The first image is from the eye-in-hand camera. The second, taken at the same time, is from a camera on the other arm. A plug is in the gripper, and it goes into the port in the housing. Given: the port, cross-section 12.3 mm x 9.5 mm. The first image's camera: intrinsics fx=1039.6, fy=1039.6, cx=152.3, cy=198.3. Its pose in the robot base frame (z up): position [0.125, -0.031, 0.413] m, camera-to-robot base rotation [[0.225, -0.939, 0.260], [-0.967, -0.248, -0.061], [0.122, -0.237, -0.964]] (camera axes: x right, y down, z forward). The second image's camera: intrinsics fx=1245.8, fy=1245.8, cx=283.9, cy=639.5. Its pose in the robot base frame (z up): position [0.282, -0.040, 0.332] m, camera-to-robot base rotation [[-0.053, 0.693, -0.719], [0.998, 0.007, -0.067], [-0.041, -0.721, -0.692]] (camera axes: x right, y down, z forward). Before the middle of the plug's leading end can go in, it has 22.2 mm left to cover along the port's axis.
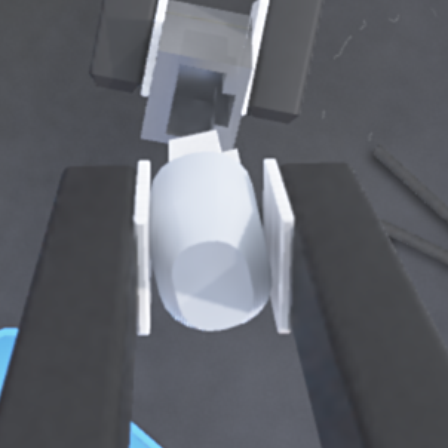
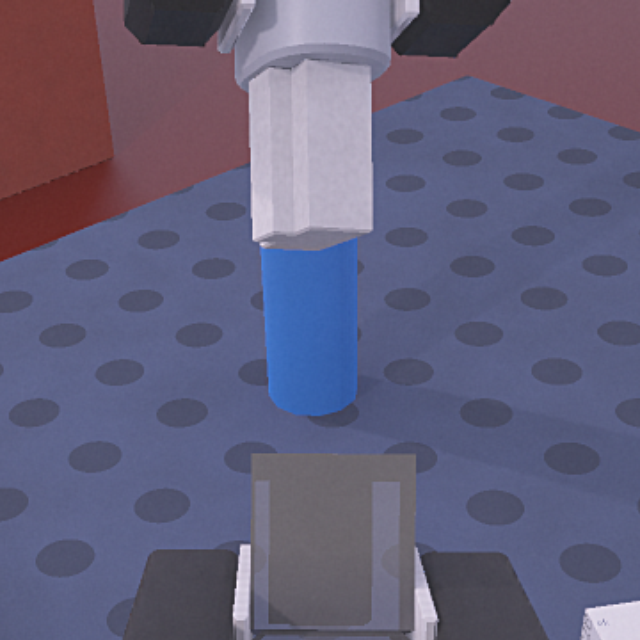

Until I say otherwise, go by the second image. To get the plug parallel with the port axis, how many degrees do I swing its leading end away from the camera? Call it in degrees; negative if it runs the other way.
-11
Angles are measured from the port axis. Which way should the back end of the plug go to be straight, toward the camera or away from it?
Away from the camera, by 11°.
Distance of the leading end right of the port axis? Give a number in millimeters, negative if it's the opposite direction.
-2
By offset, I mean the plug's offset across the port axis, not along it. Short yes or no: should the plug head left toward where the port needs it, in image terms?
No
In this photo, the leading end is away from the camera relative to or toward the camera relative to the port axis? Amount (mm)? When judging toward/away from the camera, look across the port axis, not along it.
0 mm
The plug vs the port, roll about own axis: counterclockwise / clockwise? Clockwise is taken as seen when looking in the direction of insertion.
Counterclockwise
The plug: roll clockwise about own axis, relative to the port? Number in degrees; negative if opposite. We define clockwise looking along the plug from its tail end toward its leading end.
-24
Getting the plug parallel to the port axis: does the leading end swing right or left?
Left
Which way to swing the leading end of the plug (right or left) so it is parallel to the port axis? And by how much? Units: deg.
2° left
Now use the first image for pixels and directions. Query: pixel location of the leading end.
(201, 173)
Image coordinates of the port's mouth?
(195, 104)
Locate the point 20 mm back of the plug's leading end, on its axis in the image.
(207, 228)
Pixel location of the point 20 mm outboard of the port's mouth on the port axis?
(189, 165)
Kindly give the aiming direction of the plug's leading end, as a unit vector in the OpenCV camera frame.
[0.01, -0.35, 0.94]
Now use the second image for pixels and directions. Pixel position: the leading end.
(314, 240)
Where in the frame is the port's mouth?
(330, 468)
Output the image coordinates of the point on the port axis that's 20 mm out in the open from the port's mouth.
(332, 264)
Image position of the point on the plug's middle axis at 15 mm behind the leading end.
(311, 78)
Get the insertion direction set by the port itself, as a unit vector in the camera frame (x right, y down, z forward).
[-0.01, 1.00, -0.03]
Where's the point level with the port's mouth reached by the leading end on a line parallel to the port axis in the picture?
(312, 467)
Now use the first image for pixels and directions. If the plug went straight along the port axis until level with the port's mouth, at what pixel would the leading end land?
(206, 104)
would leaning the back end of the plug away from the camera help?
yes
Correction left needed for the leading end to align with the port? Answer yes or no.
Yes
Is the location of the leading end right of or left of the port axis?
Right
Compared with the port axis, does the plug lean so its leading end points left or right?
Left
